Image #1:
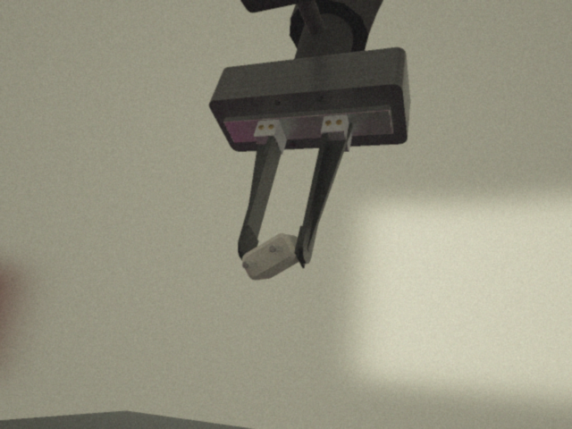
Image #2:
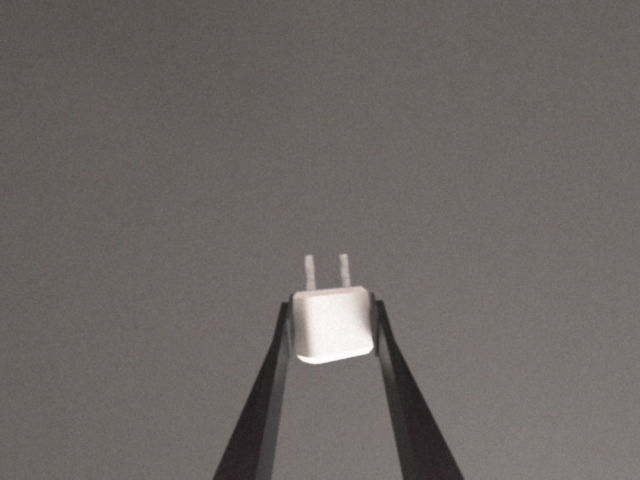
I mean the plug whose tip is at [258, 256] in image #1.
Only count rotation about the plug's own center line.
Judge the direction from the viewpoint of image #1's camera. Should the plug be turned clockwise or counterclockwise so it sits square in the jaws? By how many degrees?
Clockwise, 31°
